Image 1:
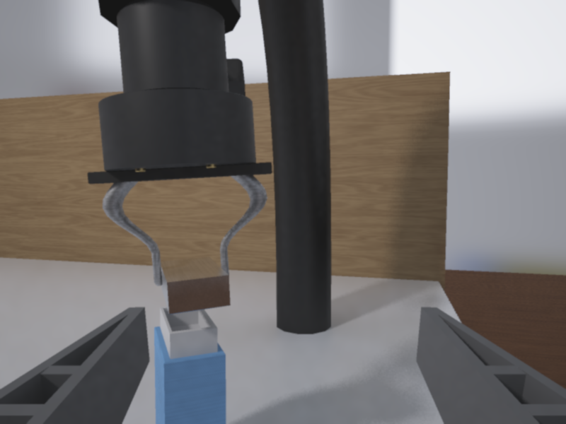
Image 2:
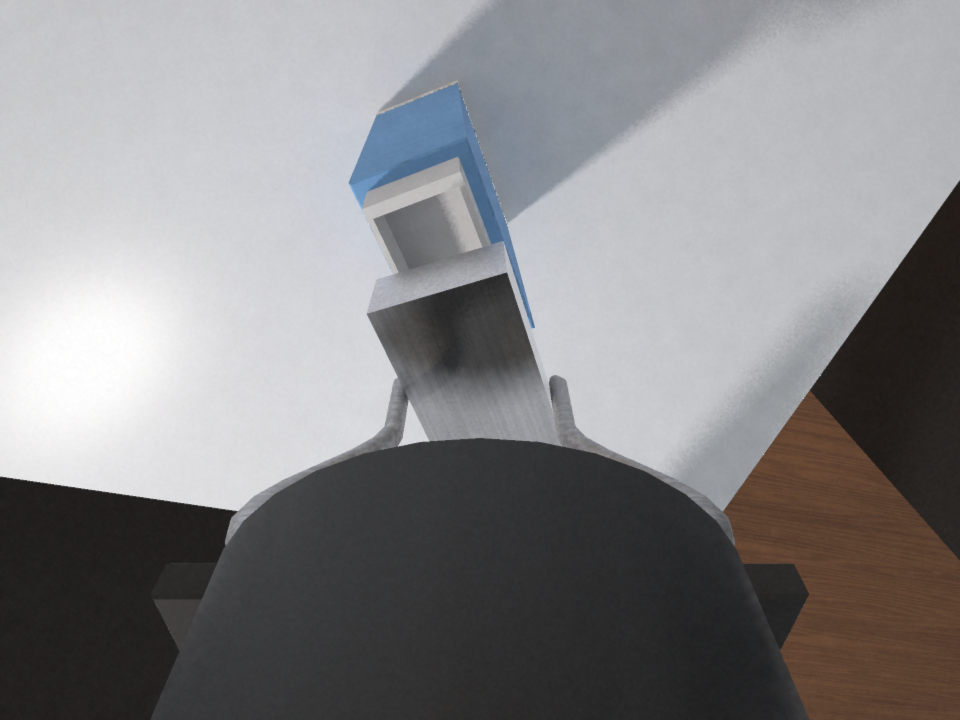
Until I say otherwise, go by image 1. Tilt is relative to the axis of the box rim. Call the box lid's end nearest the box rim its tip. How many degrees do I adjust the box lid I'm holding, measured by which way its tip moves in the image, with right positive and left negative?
-3°
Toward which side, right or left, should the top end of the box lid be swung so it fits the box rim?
right
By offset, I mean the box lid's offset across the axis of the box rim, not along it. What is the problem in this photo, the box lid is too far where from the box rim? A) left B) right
B
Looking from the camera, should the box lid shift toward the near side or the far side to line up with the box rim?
Far side
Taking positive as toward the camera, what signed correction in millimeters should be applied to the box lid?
-13.8 mm
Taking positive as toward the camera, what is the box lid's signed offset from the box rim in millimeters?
+13.8 mm
